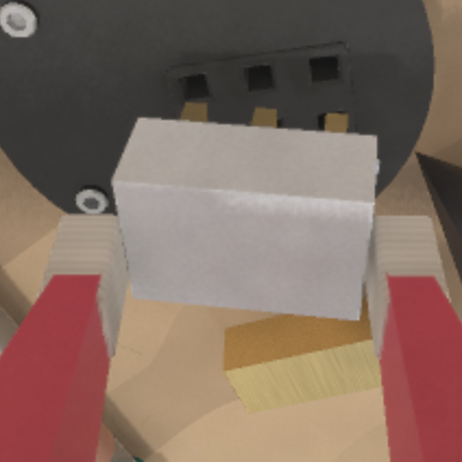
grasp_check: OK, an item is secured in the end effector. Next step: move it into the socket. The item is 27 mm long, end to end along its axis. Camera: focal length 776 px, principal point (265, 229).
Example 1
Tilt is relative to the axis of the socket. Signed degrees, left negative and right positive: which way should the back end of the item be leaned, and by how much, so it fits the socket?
+7°

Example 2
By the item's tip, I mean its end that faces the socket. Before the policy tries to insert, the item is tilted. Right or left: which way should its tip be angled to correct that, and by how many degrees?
Left, 7 degrees

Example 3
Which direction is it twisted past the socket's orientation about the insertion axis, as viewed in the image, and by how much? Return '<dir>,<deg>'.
clockwise,9

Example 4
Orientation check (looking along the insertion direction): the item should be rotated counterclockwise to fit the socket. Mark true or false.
True

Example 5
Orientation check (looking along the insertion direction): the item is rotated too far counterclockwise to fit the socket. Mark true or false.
False
